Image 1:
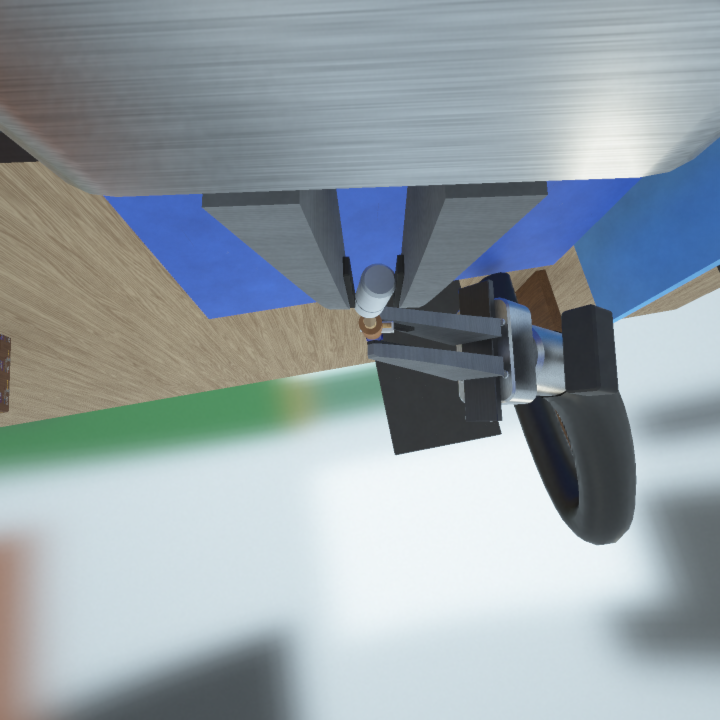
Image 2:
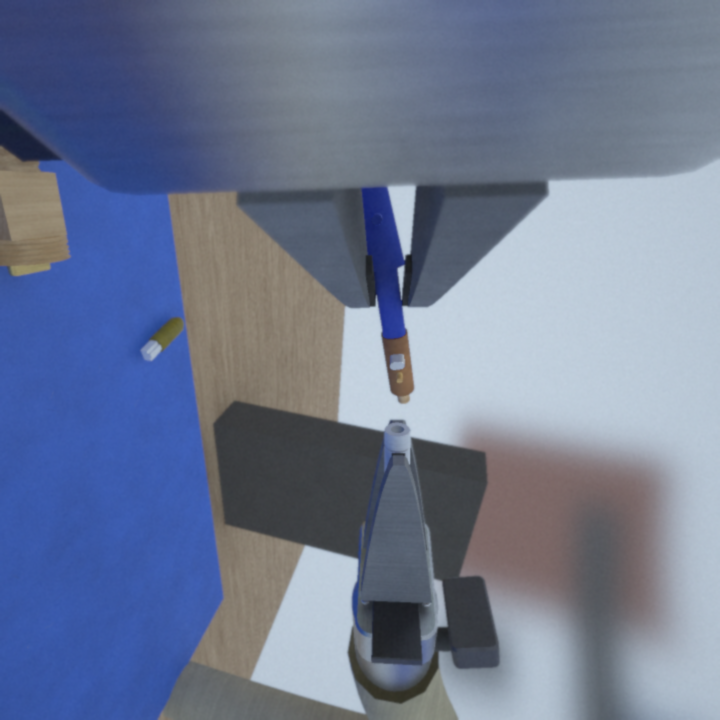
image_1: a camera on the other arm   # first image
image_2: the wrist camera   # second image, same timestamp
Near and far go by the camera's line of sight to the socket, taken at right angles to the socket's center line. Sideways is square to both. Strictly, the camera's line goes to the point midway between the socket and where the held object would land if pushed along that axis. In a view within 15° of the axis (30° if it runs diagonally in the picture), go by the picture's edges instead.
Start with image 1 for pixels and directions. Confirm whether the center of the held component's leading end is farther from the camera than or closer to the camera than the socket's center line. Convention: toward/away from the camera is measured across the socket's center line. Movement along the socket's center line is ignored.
Closer
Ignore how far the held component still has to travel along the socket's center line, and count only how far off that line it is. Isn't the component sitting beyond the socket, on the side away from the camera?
No
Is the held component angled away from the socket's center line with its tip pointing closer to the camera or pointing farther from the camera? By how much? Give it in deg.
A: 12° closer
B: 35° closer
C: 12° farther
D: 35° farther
A
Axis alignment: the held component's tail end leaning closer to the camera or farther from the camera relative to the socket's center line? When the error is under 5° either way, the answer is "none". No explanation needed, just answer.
Farther
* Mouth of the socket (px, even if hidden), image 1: [368, 303]
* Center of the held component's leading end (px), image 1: [369, 321]
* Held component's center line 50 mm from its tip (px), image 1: [373, 333]
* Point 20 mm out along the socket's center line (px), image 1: [361, 318]
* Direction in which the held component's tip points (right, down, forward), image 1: [-0.06, -0.03, -1.00]
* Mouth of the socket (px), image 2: [397, 429]
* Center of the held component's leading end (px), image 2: [403, 400]
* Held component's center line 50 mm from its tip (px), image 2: [387, 288]
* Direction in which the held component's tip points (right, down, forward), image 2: [0.17, 0.82, 0.55]
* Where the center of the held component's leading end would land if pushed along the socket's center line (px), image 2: [403, 432]
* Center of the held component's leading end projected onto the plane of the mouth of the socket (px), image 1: [375, 309]
